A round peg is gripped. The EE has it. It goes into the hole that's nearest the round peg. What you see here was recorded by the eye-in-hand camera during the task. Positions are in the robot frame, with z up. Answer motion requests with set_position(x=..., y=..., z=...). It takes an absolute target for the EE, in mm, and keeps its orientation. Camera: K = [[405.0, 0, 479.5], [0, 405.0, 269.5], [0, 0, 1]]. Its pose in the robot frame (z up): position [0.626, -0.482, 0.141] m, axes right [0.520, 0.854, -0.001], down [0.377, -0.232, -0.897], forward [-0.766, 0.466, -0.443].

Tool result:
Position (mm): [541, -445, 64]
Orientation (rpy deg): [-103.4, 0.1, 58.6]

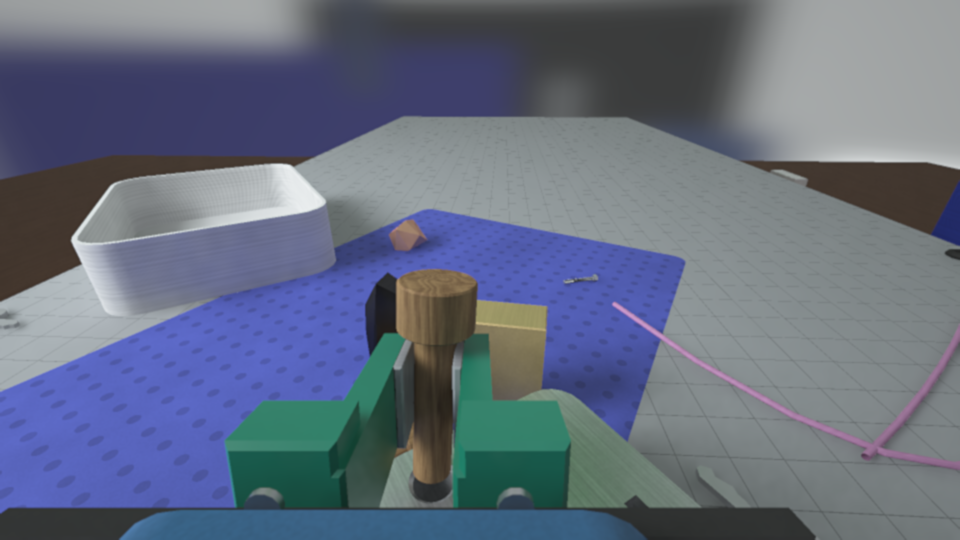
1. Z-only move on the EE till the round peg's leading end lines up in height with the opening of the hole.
set_position(x=541, y=-445, z=59)
